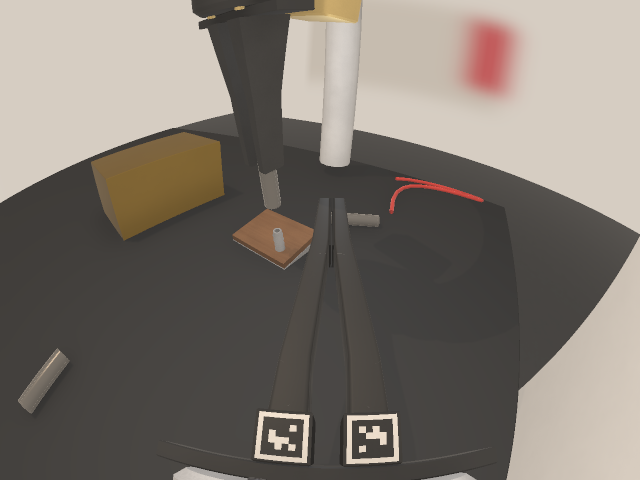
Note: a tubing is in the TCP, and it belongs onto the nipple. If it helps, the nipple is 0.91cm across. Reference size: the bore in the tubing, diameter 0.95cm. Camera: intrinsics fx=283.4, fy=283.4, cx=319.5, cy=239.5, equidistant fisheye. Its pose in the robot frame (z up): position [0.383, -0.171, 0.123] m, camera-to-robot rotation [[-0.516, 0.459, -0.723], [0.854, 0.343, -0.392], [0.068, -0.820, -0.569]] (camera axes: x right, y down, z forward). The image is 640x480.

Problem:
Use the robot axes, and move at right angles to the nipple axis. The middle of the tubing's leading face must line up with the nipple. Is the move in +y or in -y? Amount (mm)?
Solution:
0.0 mm
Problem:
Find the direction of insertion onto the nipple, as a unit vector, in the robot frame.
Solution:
[-0.17, 0.01, -0.99]
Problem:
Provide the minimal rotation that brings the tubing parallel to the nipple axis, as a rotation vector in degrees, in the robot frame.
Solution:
[0, 0, 0]
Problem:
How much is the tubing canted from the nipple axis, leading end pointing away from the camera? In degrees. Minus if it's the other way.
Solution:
0
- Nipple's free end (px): (277, 230)
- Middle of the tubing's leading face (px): (272, 204)
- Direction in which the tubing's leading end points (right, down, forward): [0.03, 0.74, 0.68]
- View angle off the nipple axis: 50°
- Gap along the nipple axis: 26.6 mm
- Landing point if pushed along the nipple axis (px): (277, 230)
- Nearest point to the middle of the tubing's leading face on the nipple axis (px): (272, 204)
